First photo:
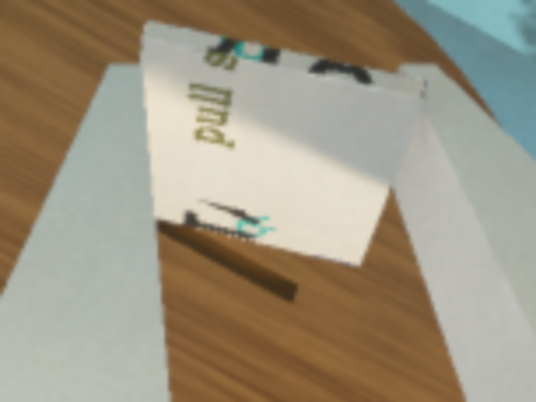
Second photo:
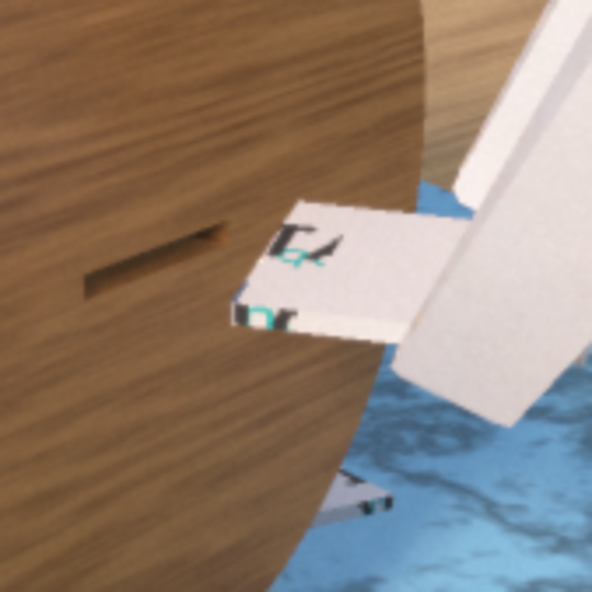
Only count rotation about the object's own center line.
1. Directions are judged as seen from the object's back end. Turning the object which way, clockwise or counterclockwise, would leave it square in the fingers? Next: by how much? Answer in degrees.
15 degrees counterclockwise
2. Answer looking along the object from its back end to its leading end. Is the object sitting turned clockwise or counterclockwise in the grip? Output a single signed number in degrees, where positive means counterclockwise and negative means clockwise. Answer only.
-15
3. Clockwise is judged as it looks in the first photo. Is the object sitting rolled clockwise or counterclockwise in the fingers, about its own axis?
clockwise
